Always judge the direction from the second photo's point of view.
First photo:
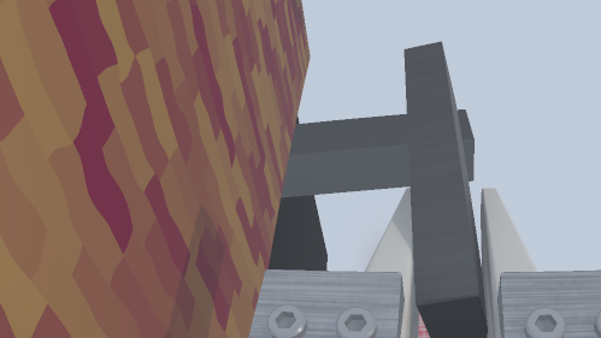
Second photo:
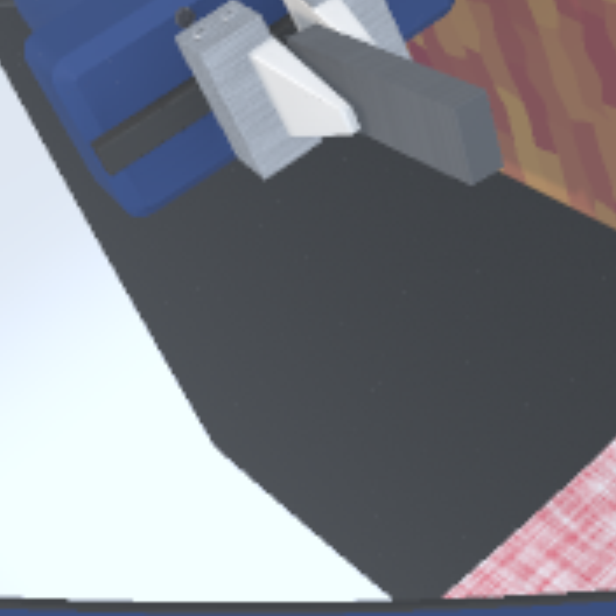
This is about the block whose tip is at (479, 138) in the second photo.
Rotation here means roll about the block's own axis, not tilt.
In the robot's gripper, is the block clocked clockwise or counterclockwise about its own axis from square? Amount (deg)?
10° clockwise
